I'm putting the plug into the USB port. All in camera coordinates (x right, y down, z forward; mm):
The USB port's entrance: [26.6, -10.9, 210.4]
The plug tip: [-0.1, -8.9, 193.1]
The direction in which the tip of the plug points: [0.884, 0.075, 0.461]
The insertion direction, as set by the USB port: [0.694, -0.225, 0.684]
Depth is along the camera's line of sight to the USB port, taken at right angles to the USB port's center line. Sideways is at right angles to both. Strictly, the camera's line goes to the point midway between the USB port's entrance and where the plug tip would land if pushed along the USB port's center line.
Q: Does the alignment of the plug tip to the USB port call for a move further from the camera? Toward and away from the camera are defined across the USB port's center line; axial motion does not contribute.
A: No
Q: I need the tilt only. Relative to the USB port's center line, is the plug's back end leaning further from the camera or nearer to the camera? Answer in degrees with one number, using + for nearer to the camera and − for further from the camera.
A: -15
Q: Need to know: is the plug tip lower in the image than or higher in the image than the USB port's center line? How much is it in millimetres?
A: Higher, 6 mm
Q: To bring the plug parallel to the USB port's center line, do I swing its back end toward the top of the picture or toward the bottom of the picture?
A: Down
